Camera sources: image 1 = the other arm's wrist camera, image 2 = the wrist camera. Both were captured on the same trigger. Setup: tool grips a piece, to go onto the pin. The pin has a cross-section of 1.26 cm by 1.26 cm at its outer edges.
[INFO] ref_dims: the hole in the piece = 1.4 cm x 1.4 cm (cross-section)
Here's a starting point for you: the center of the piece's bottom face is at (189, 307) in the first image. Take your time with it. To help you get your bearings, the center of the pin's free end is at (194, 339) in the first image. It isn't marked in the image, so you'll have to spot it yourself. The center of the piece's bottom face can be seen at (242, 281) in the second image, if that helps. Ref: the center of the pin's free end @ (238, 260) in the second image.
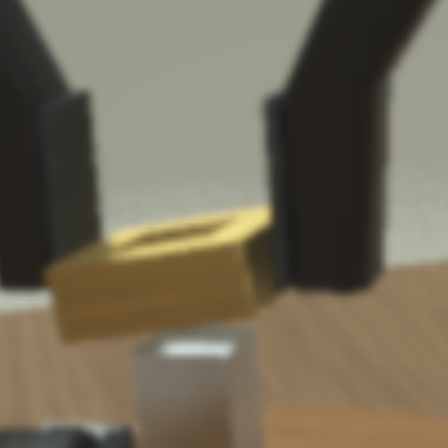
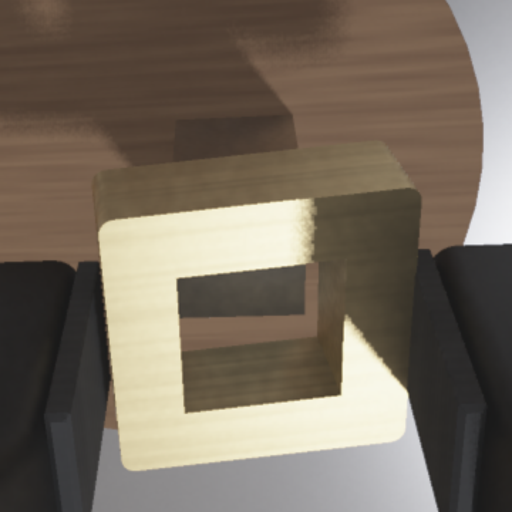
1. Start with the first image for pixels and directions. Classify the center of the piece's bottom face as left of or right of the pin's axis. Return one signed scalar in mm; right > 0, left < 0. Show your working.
Leading end at (189, 307), pin at (194, 339)
Gap along the axis ≈ 4.1 mm
Pushed straight on, it lands at (192, 339)
Its miss has a component of 2.1 px left
Scale that way ≈ 7.88 px/mm
Offset = 2.1 / 7.88 = 0.3 mm
=> -0.3
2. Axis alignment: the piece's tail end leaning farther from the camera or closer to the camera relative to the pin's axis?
Farther
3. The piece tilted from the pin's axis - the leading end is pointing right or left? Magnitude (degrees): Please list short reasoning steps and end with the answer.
Leading end at (189, 307)
10 mm back along its center line: (173, 230)
If it were straight, that would be at (184, 230)
The difference has a component of 10.3 px left
At about 8.02 px/mm, that's 10.3 / 8.02 = 1.3 mm
Its tail end leans asin(1.3 / 10) = 7° that way, so its leading end points right
=> 7° right
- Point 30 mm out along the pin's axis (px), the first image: (177, 104)
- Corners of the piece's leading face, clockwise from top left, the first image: (57, 347), (133, 298), (313, 272), (256, 318)
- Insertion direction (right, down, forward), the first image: [0.04, 0.93, 0.37]
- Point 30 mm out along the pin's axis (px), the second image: (246, 457)
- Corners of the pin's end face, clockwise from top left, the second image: (169, 202), (306, 197), (305, 314), (176, 318)
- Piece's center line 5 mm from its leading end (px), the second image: (252, 311)
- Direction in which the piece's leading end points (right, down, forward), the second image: [-0.08, -0.54, 0.84]
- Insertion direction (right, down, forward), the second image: [0.08, -0.52, 0.85]
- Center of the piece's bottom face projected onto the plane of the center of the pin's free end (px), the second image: (241, 260)
